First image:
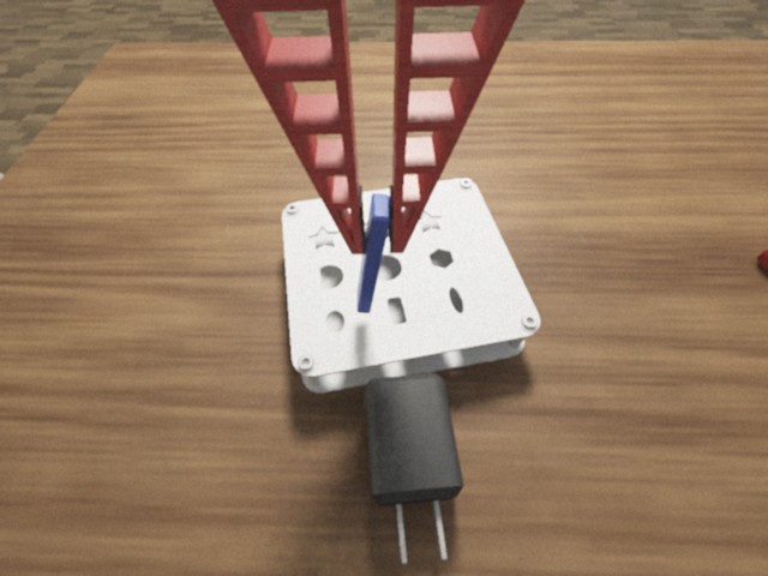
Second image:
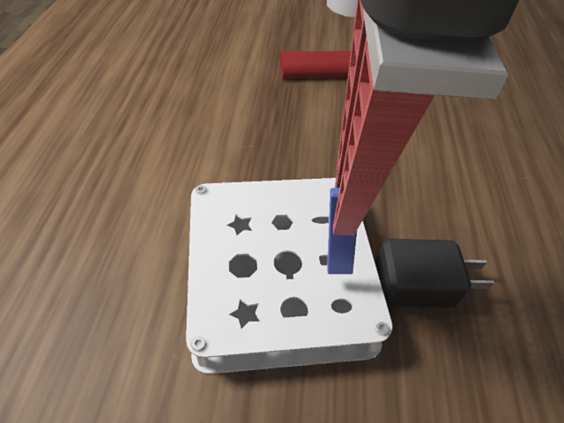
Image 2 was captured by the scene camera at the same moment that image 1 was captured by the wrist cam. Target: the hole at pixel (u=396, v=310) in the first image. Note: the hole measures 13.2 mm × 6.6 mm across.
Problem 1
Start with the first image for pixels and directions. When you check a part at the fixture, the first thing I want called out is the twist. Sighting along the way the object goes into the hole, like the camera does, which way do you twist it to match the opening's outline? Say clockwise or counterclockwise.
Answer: counterclockwise
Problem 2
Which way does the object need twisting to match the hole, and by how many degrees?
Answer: Counterclockwise, 9°
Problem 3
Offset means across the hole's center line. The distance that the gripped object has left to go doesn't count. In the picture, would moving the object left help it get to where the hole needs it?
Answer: No
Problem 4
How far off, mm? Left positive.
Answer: 14 mm
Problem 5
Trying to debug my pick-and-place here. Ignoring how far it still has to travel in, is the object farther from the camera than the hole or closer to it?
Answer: Closer
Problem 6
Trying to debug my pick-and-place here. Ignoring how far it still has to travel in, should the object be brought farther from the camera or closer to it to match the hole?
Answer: Farther
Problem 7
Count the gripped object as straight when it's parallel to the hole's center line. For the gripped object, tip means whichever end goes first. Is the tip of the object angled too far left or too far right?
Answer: Too far left
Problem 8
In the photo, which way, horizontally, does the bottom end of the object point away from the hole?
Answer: Left
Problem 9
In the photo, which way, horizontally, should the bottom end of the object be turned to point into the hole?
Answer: Right
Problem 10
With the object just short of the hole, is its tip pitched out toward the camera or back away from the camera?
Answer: Out toward the camera
